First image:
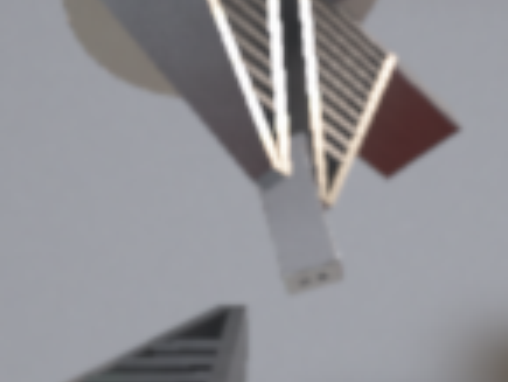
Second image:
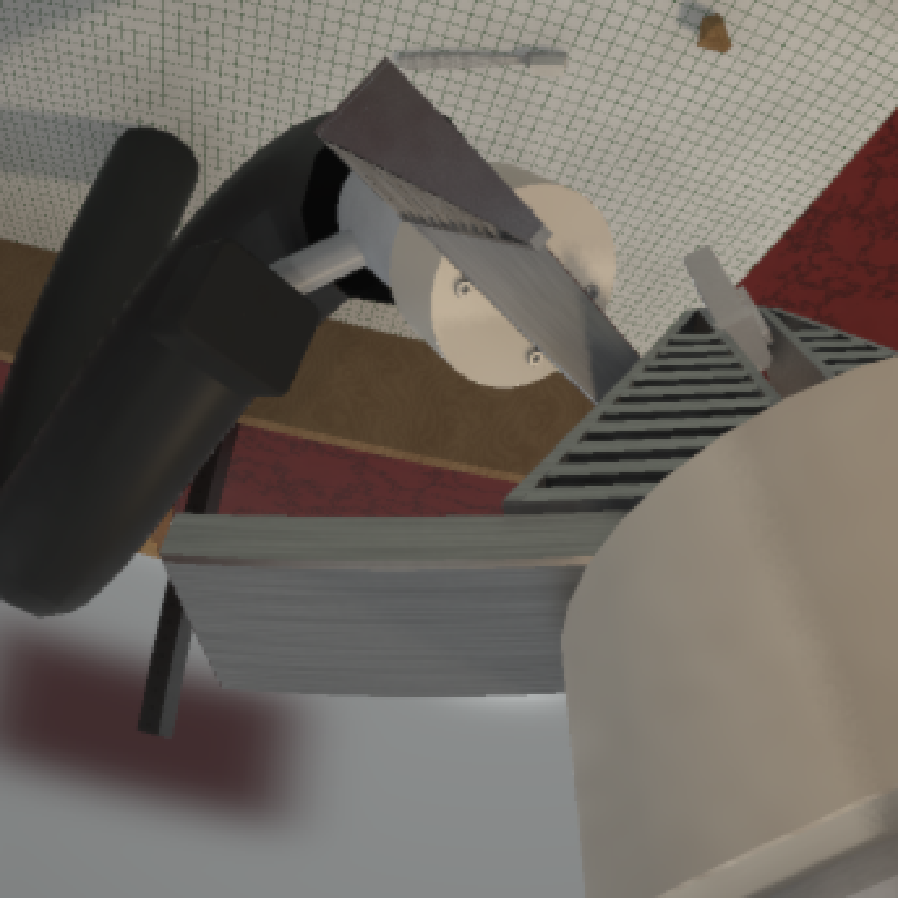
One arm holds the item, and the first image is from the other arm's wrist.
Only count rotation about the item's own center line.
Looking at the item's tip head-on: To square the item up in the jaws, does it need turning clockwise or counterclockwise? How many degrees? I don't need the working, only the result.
Counterclockwise, 29°

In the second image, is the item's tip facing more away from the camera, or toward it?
Away
